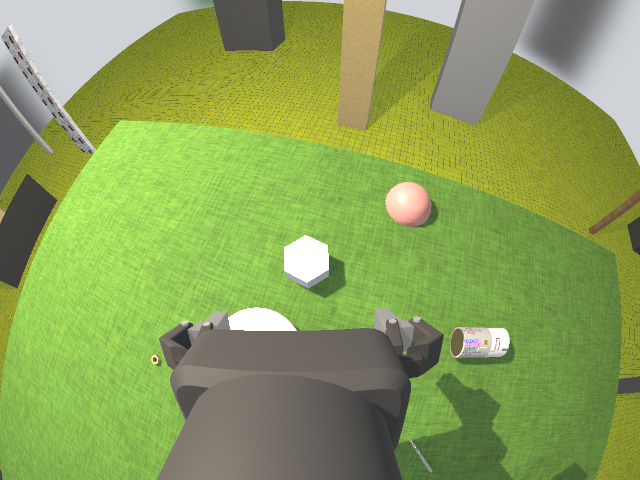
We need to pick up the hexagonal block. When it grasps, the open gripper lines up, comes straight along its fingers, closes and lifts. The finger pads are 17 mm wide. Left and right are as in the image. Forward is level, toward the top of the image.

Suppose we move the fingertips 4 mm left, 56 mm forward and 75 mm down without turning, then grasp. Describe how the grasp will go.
It slips out as the fingers close.

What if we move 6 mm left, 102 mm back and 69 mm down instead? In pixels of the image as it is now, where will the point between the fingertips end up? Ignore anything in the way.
[299, 438]

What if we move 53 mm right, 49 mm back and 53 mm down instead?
[368, 385]

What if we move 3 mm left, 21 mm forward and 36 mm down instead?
[300, 303]

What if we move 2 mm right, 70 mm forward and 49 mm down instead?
[308, 252]

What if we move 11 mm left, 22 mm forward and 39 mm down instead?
[291, 302]

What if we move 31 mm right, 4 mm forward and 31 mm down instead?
[344, 323]

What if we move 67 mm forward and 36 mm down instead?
[305, 249]

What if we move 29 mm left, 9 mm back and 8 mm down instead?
[259, 336]
